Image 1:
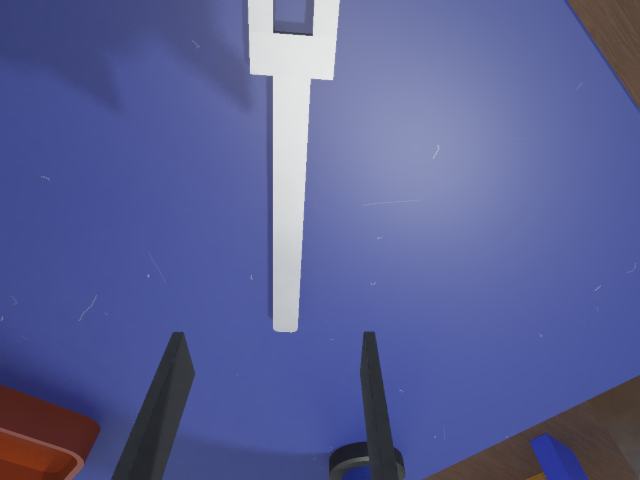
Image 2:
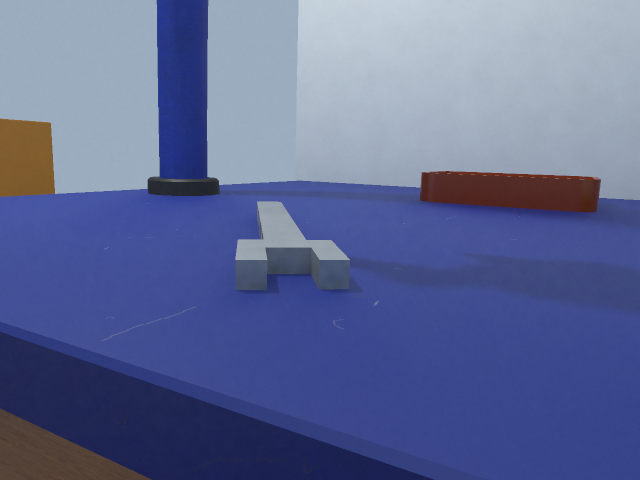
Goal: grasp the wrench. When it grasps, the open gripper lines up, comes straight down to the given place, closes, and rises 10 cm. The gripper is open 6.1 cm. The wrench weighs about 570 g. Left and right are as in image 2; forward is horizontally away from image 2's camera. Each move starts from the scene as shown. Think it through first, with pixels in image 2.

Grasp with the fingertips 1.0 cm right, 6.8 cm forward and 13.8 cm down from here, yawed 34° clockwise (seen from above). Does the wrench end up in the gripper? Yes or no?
Open fingertips: (257, 211) and (330, 216)
Their height above the table: 1.0 cm
Way in: a finger hits the wrench at (262, 207).
Answer: No

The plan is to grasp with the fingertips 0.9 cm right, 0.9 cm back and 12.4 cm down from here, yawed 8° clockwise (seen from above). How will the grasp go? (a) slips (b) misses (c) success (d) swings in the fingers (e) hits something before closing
Open fingertips: (234, 204) and (336, 206)
Their height above the table: 2.3 cm
Way in: clear.
Between the pads: nothing. They close 1.1 cm short of it.
Answer: b

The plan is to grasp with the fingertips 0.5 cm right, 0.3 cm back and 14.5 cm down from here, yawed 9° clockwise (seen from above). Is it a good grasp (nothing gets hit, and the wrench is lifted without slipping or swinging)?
Open fingertips: (228, 237) and (327, 239)
Their height above the table: 0.2 cm
Way in: clear.
The fingers overlap it by 1.0 cm from their tips.
Width at the pads: 2.2 cm
Once gripped, the pads press on it head-on.
Weight: about 570 g
Center of mass: (277, 231), 0.2 cm horizontally from the middle of where it's gripped
The pads can hold that.
Answer: Yes

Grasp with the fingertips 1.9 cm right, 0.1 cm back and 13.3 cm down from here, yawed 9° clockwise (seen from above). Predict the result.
Open fingertips: (251, 218) and (350, 220)
Their height above the table: 1.4 cm
Way in: clear.
Between the pads: nothing. They close 0.2 cm short of it.
Answer: The fingers miss it, and close on air.
